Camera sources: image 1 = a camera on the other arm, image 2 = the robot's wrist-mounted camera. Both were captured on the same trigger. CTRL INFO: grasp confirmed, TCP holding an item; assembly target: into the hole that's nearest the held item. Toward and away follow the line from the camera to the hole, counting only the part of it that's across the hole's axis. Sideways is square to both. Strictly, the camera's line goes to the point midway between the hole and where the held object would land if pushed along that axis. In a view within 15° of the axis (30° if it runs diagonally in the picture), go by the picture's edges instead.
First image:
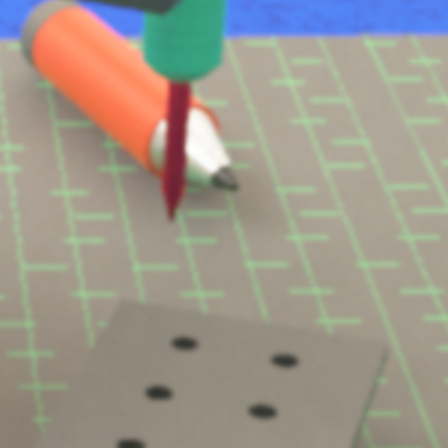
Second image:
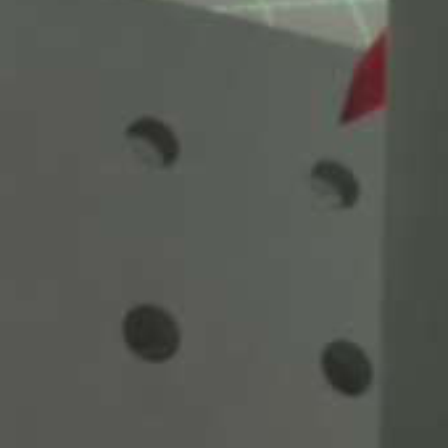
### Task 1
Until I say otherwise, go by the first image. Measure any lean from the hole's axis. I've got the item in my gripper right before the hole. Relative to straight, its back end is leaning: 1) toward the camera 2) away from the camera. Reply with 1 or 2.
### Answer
2
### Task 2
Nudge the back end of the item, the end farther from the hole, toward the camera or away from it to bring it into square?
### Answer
Toward the camera
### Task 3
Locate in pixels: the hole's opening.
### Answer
(159, 393)
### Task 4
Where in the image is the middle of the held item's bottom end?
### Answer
(171, 222)
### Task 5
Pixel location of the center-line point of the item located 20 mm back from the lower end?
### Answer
(179, 95)
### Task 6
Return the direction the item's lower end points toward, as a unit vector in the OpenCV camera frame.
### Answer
[0.01, 0.83, 0.55]
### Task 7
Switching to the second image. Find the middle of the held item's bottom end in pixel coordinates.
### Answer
(342, 121)
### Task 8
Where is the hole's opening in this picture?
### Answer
(151, 332)
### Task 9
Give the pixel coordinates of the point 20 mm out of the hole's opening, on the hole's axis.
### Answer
(273, 198)
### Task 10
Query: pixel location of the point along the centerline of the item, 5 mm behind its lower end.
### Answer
(377, 81)
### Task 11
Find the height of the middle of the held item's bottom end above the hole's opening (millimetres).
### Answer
30
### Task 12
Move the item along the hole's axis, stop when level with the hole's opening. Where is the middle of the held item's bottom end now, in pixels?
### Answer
(151, 332)
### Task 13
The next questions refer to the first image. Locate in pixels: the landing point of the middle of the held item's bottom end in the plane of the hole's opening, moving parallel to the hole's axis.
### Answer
(158, 393)
